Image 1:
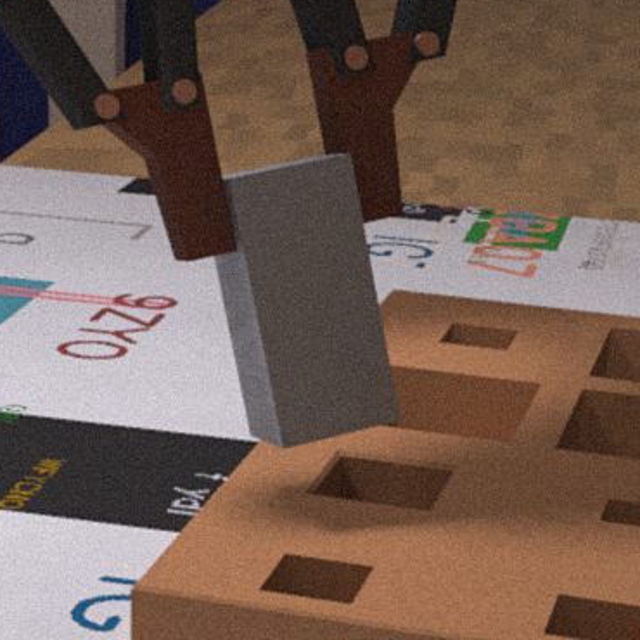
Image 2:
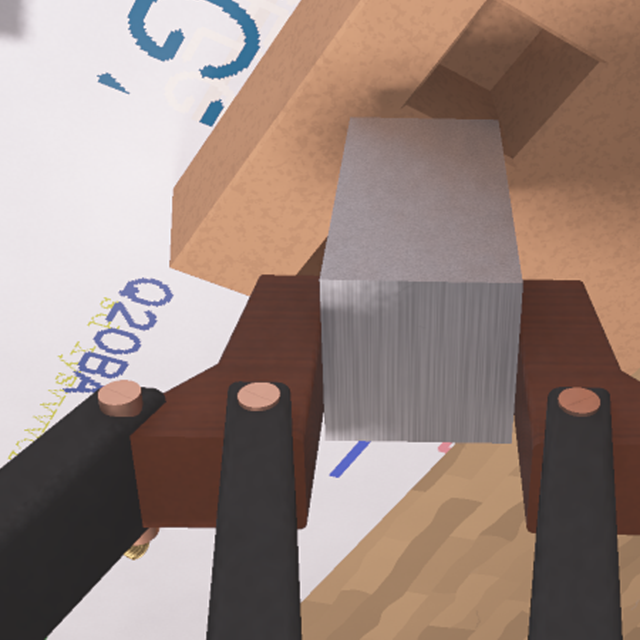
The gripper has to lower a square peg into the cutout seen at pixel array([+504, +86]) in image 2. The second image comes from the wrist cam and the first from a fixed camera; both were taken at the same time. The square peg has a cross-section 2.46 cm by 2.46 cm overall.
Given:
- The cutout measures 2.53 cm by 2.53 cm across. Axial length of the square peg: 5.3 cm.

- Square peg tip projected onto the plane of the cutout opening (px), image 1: (320, 501)
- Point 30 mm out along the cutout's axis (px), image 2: (542, 193)
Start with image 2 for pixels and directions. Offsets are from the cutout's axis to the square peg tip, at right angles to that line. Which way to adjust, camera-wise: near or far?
Near.
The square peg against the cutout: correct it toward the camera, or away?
toward the camera
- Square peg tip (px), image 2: (423, 185)
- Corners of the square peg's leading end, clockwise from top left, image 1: (250, 436), (361, 408), (400, 420), (283, 449)
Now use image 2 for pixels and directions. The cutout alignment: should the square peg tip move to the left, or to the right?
Right
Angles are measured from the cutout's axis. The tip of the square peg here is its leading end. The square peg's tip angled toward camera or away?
away
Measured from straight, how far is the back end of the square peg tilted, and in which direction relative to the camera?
16°, toward the camera
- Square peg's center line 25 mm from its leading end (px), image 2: (421, 256)
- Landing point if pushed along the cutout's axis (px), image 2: (410, 130)
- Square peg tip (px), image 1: (324, 428)
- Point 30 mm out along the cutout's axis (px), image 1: (391, 343)
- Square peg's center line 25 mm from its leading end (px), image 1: (300, 307)
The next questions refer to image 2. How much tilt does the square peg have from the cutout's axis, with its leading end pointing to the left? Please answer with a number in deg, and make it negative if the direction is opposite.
-5
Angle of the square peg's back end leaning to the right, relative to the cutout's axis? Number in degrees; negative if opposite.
-5
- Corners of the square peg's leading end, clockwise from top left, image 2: (350, 117), (498, 119), (491, 249), (352, 247)
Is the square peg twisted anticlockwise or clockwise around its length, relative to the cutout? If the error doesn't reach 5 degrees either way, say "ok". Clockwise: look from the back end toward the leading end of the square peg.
Anticlockwise
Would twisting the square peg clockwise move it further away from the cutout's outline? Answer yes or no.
No
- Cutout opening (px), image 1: (383, 479)
